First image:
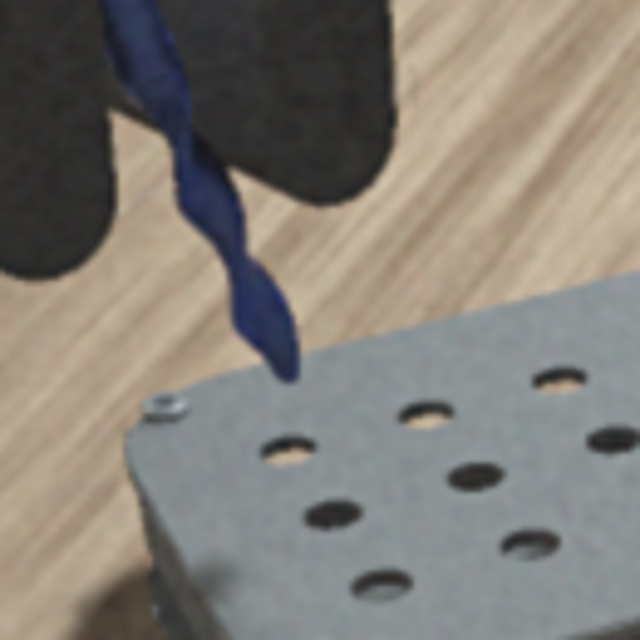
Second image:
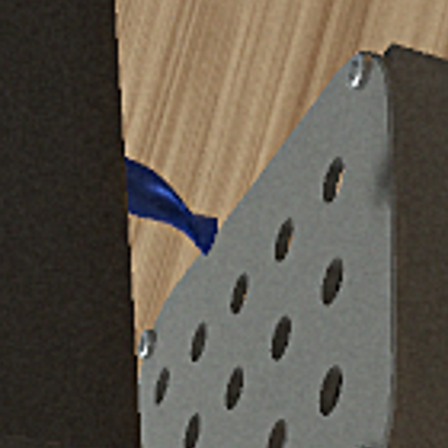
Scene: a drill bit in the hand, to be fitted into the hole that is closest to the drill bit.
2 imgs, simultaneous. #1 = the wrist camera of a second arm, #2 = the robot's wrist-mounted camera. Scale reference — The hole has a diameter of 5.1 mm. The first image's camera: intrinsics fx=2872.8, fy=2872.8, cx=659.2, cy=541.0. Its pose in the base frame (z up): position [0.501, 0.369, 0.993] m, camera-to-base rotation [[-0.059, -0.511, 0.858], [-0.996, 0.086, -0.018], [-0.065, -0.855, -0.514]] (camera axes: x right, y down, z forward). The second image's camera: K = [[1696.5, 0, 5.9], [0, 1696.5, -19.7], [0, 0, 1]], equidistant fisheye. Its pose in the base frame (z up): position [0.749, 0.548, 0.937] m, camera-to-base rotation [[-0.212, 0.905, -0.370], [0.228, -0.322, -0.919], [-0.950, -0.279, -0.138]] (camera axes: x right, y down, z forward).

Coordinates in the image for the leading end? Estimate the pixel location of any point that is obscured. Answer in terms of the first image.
(284, 367)

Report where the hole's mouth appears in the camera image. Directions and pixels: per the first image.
(332, 514)

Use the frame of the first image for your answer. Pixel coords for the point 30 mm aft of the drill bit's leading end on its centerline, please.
(149, 70)

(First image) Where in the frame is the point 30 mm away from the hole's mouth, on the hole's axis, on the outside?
(285, 181)

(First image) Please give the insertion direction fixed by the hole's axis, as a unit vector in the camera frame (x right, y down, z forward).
[0.06, 0.86, 0.51]

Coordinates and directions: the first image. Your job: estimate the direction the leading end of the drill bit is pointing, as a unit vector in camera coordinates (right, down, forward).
[0.24, 0.68, 0.70]

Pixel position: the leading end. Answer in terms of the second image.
(210, 236)

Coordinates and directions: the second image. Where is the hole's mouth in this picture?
(332, 281)

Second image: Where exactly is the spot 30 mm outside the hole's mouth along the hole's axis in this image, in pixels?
(52, 207)

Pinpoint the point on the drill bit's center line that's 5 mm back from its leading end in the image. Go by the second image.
(170, 211)

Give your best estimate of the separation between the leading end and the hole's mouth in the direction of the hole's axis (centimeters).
1.4 cm

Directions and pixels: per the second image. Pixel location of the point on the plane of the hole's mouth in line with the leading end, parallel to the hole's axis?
(341, 271)

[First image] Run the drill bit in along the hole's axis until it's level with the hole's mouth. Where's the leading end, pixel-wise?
(307, 521)

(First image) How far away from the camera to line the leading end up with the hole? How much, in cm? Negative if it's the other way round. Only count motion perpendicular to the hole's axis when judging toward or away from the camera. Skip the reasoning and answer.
0.0

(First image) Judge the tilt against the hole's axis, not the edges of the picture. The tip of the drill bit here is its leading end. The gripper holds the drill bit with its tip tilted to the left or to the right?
The tip is tilted to the right.

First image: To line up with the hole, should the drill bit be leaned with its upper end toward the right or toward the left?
Its upper end should be leaned toward the right.

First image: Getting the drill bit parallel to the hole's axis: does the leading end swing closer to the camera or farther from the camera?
Closer

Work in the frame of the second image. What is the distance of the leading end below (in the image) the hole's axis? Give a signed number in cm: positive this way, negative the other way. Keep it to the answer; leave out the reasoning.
-0.1

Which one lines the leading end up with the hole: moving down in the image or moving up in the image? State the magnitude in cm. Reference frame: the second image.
Down, 0.1 cm
